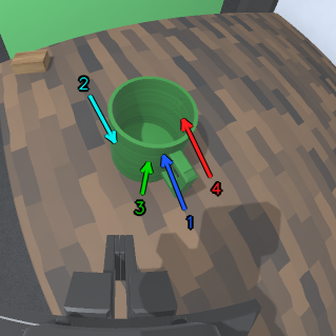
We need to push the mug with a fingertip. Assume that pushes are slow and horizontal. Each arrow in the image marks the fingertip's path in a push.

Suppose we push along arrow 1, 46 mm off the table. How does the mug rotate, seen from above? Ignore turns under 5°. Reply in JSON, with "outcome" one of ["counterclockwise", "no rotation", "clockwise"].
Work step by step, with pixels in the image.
The push goes from [184, 208] to [163, 156].
In the image, it goes mostly up.
The center of mass is at [151, 139]. Projected to the push's height, it's at [153, 132].
The push's line passes through the center of mass.
Pushing up, through the center of mass, slides it with almost no turn.
Answer: {"outcome": "no rotation"}
